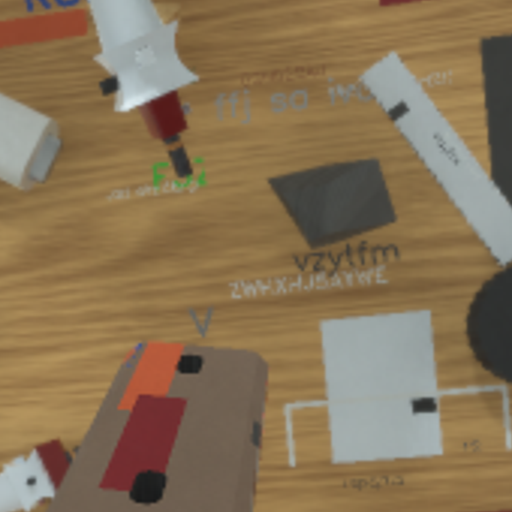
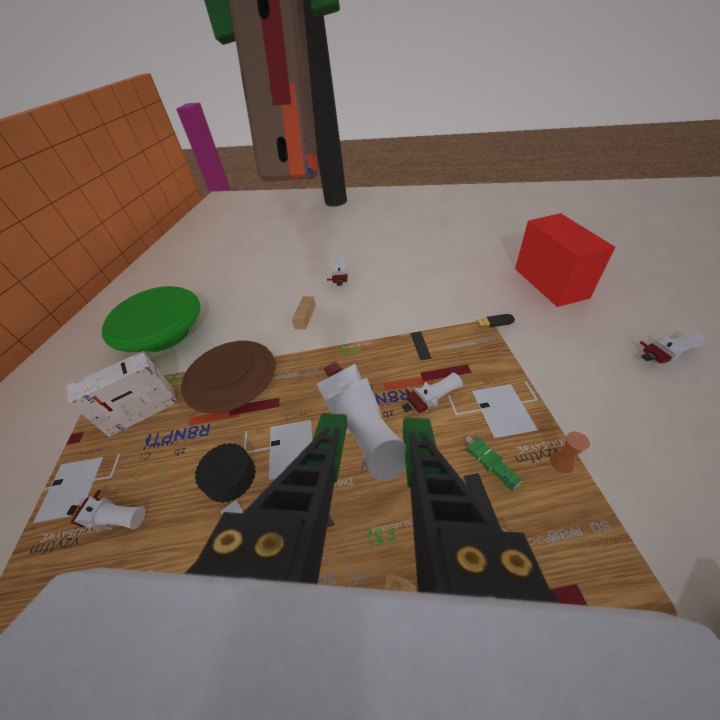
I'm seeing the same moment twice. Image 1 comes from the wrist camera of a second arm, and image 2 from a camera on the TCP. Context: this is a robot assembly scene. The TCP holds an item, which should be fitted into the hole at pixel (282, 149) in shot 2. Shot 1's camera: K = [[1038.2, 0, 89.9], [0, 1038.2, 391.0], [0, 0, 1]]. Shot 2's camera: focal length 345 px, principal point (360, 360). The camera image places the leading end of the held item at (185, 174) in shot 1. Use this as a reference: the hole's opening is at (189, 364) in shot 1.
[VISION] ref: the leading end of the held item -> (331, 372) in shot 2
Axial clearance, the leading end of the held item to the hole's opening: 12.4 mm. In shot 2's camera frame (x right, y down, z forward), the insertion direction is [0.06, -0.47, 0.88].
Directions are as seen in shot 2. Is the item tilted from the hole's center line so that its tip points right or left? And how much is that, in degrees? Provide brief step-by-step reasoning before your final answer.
Tip at (331, 372)
50 mm back along its center line: (369, 430)
If it were straight, that would be at (313, 438)
The difference has a component of 54.8 px right
At about 2.65 px/mm, that's 54.8 / 2.65 = 20.7 mm
Its back end leans asin(20.7 / 50) = 24° that way, so its tip points left
Final answer: Left, 24°

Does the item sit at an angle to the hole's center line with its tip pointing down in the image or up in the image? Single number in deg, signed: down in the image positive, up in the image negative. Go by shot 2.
+1

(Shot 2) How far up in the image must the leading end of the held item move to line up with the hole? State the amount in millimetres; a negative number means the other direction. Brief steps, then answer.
Tip at (331, 372), hole at (282, 149)
Gap along the axis ≈ 12.4 mm
Pushed straight in, it lands at (334, 360)
Its miss has a component of 206.8 px down in the image
Scale that way ≈ 2.15 px/mm
Offset = 206.8 / 2.15 = 96.2 mm
Final answer: +96.2

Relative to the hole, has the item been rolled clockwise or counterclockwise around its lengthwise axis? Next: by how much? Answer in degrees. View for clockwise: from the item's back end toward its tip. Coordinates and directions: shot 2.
Counterclockwise, 17°

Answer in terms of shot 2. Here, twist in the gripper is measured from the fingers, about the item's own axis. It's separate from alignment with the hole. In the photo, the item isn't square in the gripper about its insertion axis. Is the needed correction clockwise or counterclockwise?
Clockwise
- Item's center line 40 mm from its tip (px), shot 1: (123, 13)
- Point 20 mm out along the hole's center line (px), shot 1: (197, 242)
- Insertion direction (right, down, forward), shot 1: [-0.02, 0.93, 0.38]
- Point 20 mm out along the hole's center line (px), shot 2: (267, 145)
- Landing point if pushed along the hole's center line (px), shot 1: (182, 225)
